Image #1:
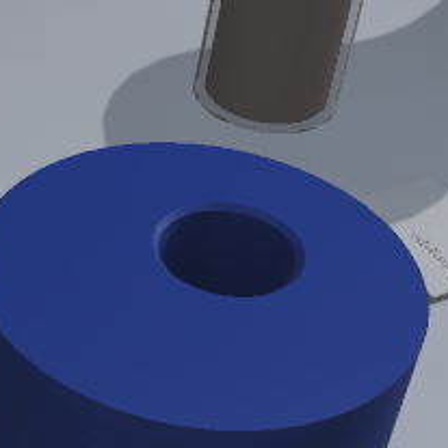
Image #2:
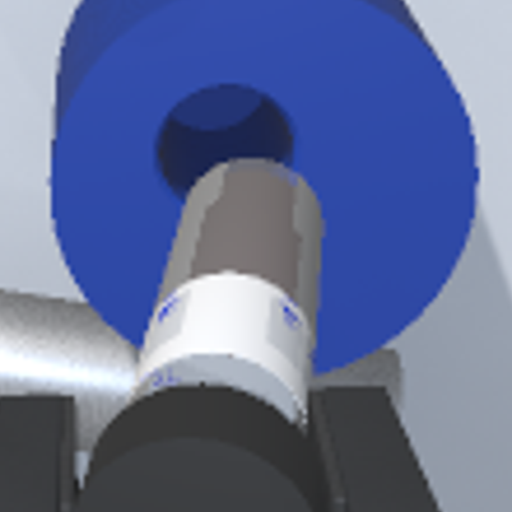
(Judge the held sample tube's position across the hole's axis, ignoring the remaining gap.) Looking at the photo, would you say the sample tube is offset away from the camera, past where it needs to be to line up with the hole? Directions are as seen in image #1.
No
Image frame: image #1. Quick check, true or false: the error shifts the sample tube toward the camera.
True
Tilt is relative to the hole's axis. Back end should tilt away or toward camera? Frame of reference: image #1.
toward
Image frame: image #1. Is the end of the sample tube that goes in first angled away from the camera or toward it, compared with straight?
toward
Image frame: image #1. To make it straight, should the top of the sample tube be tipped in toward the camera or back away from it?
It should be tipped 8 degrees in toward the camera.
